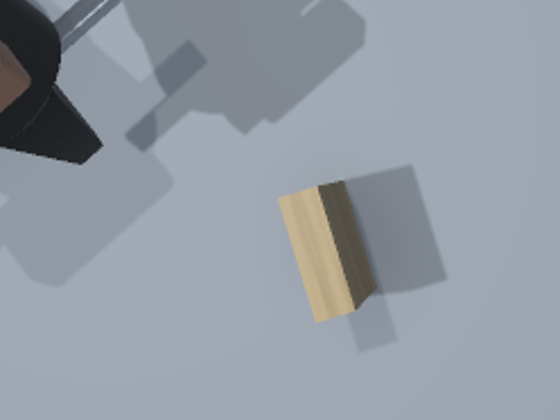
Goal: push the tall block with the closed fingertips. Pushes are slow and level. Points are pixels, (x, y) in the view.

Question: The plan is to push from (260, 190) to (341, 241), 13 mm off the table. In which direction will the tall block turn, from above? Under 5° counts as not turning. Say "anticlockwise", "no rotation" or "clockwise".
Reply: clockwise
